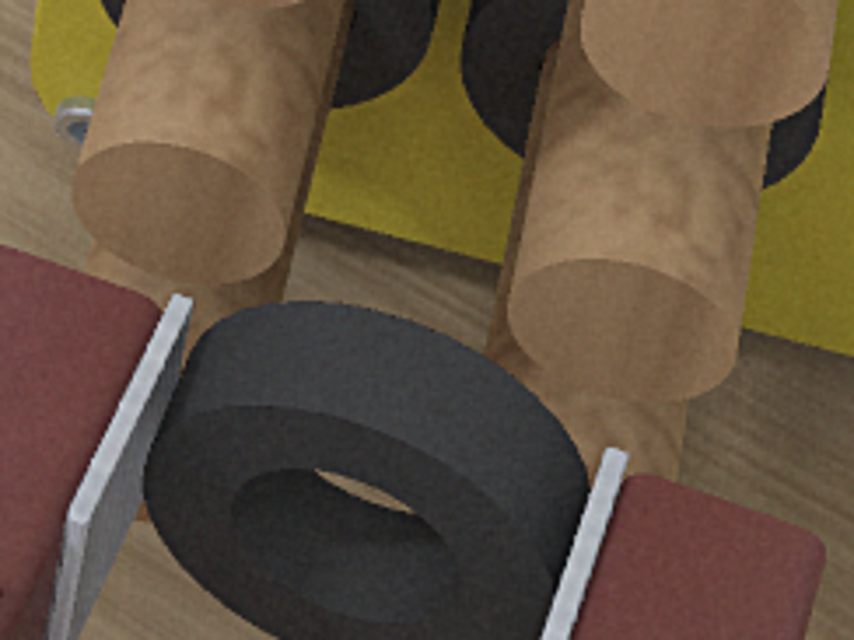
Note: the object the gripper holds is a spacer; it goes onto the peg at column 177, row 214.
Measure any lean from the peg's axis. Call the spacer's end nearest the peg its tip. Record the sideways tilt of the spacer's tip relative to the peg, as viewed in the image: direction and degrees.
Right, 6°

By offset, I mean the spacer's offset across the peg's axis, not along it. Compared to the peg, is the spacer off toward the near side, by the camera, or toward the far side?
Toward the far side, 4 mm.

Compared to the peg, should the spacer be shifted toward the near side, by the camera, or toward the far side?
Toward the near side, 4 mm.

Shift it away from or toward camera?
Toward

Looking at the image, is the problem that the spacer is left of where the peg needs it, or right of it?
It's right of it.
